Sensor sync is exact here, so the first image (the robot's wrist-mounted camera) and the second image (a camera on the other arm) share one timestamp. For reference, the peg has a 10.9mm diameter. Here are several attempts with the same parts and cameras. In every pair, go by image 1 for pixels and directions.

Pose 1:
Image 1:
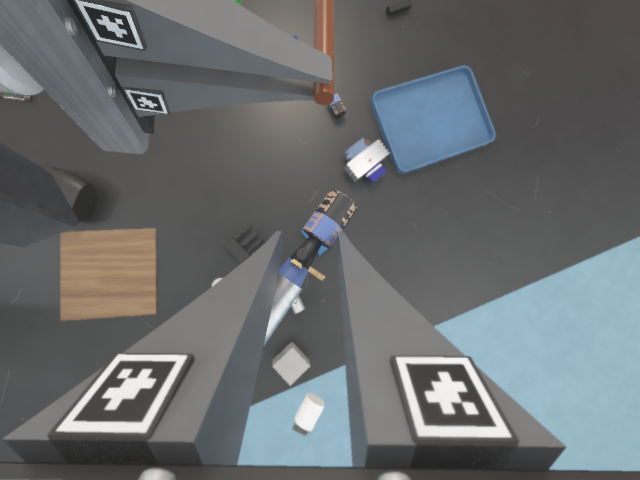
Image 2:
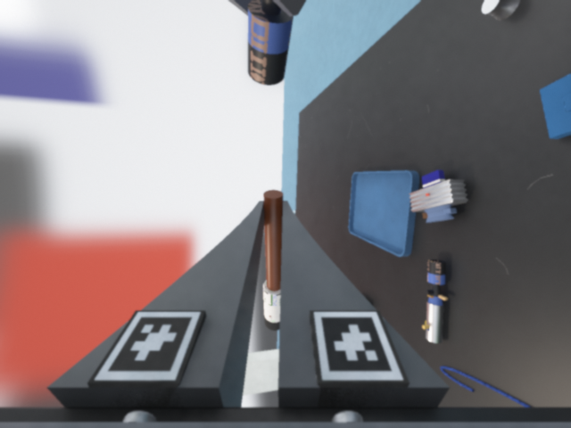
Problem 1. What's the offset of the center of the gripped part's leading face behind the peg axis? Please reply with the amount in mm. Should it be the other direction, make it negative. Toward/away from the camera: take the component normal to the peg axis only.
0.7
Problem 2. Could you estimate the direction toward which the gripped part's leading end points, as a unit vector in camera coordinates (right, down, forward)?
[0.56, -0.81, 0.16]
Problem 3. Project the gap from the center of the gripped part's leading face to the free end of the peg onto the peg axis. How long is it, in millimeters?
56.6 mm

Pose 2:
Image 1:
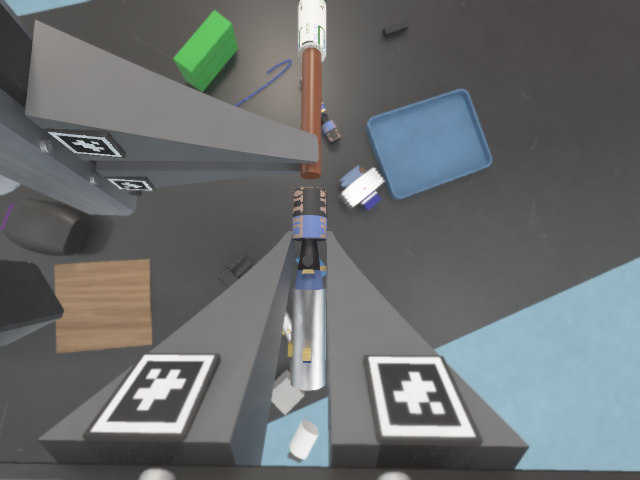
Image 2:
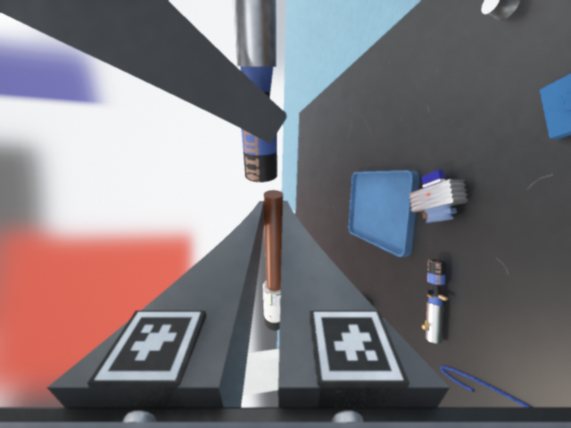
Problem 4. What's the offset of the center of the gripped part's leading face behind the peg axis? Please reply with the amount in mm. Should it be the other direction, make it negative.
-6.3
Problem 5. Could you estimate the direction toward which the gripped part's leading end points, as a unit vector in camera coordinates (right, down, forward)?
[0.01, -0.99, 0.13]
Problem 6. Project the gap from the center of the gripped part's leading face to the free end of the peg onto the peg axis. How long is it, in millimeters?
10.9 mm
